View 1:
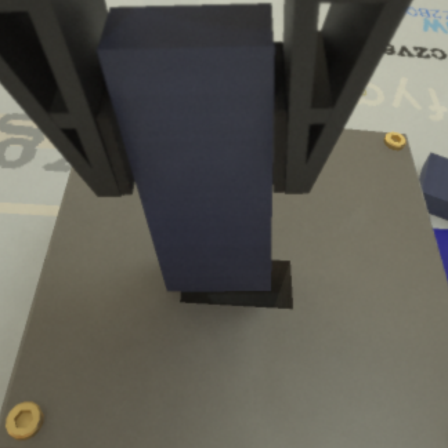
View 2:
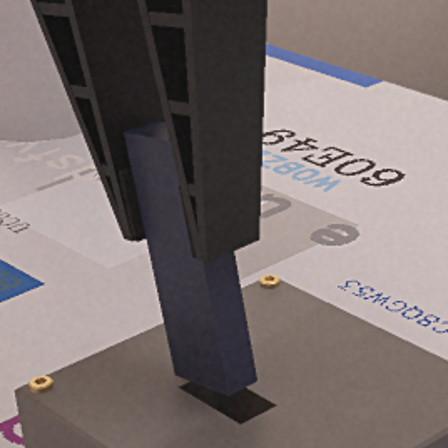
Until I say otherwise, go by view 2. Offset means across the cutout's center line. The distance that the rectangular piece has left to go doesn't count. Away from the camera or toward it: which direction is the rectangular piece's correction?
Toward the camera.
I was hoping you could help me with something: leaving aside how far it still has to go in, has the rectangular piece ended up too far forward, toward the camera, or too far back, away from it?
back
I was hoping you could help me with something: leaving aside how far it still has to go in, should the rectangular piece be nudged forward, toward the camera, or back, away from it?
forward
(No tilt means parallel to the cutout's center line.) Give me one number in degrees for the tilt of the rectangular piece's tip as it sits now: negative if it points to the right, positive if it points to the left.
-6°
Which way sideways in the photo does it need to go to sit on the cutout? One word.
right
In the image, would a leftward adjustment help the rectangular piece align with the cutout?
No
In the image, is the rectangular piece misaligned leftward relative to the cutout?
Yes
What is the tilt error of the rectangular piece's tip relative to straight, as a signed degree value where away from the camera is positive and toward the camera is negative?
-7°
